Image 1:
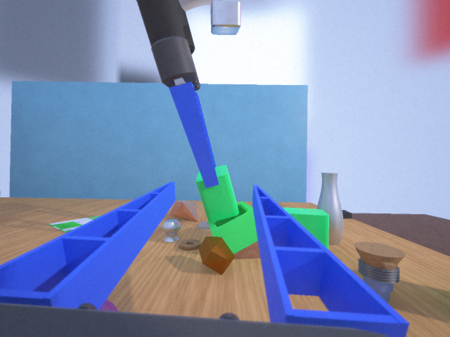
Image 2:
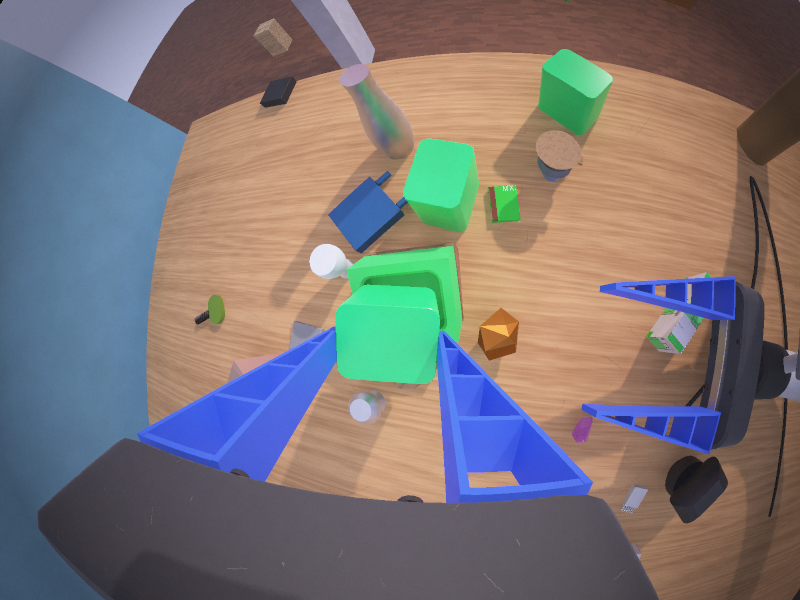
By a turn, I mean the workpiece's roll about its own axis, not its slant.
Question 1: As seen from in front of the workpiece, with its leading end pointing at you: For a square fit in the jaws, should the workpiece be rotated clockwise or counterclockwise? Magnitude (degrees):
Clockwise, 1 degree
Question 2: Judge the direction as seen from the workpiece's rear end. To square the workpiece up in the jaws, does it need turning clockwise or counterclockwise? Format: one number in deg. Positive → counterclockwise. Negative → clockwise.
1
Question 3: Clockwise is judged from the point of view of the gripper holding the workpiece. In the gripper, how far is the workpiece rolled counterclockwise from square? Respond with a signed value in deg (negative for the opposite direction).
-1
